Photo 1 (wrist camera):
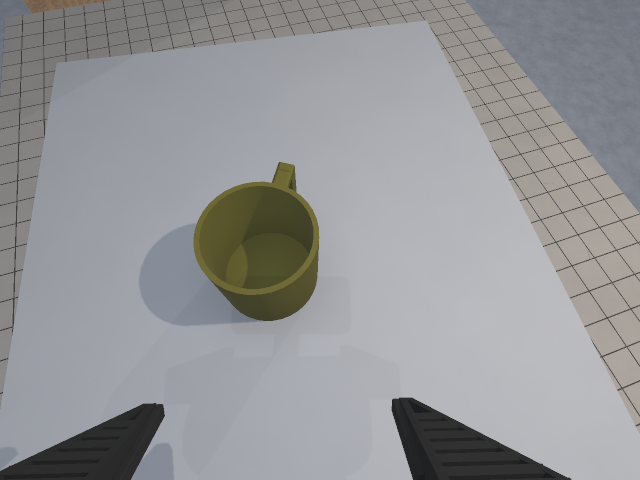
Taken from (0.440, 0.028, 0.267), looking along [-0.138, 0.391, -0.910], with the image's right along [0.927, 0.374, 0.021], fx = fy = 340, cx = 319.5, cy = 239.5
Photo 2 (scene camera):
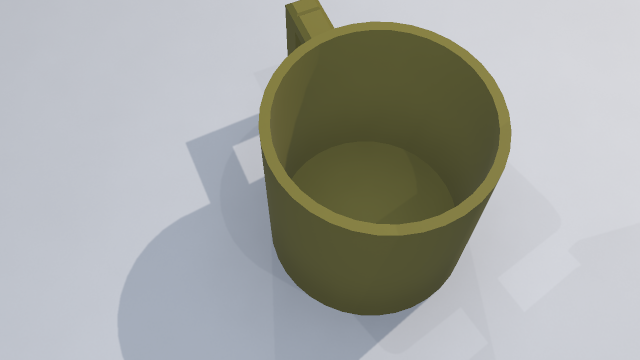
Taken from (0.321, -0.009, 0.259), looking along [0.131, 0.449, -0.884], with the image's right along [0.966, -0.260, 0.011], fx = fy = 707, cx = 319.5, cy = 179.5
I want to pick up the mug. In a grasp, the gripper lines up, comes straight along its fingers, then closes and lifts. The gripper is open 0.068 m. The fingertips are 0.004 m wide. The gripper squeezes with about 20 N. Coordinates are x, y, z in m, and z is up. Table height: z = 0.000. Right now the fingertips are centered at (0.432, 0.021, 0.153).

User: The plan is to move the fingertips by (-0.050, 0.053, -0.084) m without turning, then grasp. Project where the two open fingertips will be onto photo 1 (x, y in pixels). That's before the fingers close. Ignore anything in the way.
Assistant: (197, 278) and (309, 277)

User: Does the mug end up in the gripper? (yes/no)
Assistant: no
